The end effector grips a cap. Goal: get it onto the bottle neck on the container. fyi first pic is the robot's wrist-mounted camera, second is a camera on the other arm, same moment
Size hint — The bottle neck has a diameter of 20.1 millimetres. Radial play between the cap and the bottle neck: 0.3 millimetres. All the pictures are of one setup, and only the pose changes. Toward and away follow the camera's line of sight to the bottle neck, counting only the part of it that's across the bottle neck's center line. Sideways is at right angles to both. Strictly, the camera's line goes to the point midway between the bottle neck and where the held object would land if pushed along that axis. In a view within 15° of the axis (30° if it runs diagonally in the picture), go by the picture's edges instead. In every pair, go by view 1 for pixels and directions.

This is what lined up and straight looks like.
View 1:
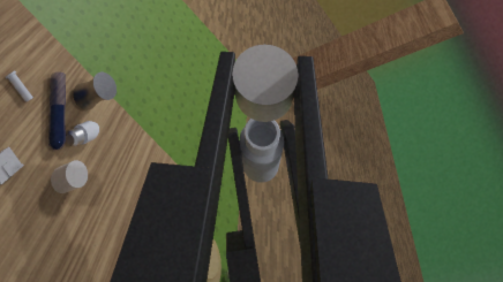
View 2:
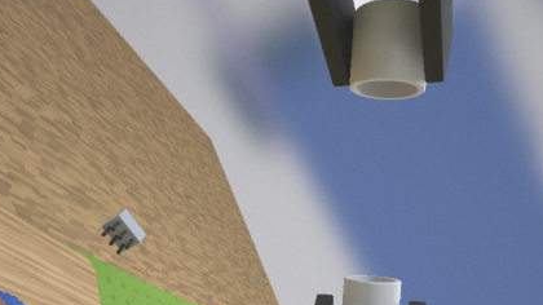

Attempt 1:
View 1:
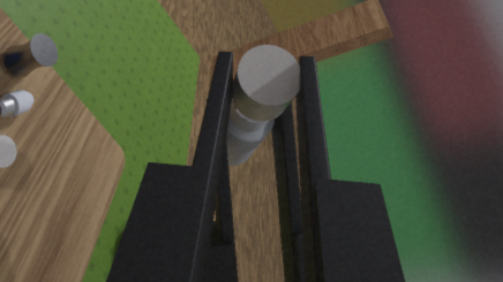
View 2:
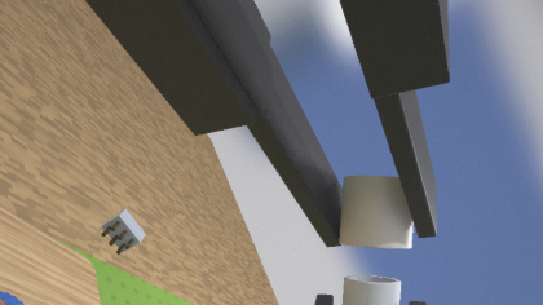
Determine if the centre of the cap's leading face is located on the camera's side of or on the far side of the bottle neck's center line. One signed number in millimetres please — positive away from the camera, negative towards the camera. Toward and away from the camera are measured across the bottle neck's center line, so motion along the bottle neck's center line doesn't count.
0.0

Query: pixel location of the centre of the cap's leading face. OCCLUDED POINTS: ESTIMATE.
(259, 93)

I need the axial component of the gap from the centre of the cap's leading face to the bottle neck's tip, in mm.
11.6 mm

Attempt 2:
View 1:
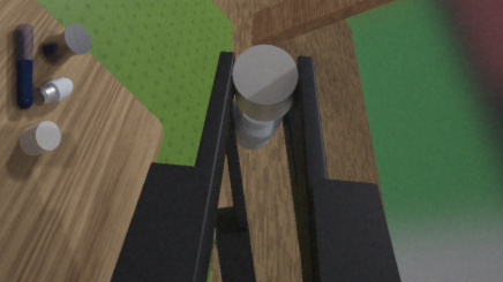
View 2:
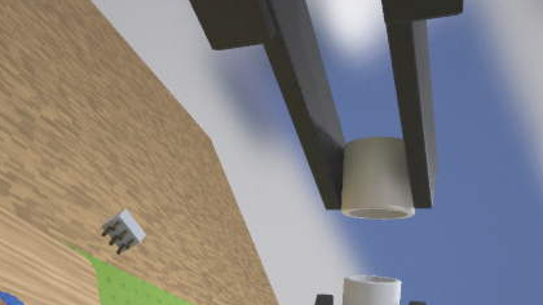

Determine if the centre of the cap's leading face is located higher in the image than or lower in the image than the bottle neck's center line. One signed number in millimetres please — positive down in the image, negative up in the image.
-0.1

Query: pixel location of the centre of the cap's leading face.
(264, 93)

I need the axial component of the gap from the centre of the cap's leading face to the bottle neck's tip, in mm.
22.6 mm

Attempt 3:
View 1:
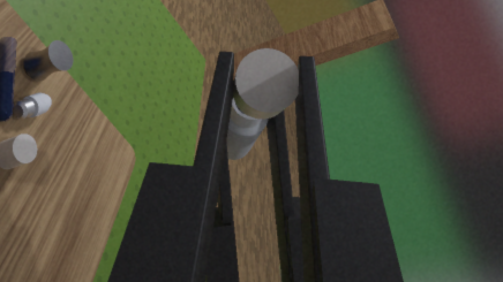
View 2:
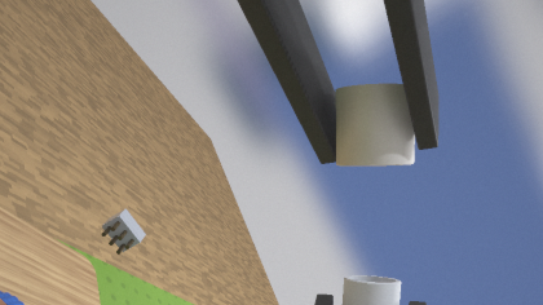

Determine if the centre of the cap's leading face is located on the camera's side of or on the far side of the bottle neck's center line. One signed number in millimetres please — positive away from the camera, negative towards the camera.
-7.3

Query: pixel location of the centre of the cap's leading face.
(260, 90)

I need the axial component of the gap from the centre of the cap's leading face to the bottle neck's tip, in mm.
38.3 mm

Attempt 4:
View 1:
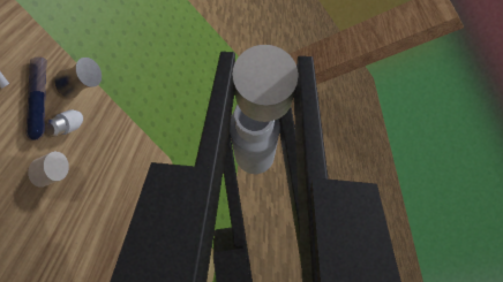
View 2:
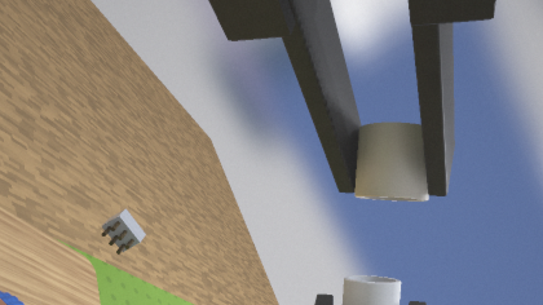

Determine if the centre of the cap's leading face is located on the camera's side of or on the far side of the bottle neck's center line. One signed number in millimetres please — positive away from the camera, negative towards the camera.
1.2

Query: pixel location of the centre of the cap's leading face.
(263, 93)

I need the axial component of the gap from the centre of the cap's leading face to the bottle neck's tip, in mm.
28.0 mm

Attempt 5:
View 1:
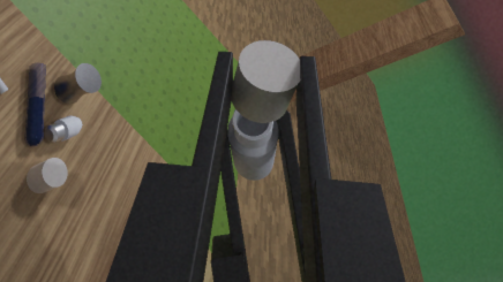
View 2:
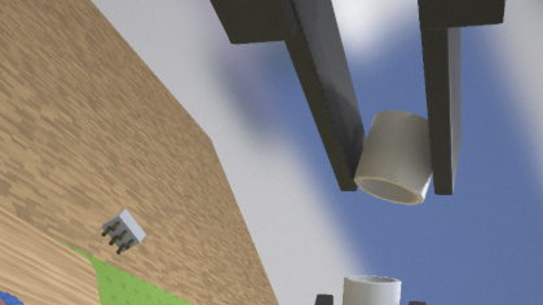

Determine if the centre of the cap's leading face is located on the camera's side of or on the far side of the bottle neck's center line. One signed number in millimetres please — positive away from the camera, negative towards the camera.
0.6

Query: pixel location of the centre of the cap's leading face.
(259, 97)

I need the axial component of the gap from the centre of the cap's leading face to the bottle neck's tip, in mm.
30.4 mm
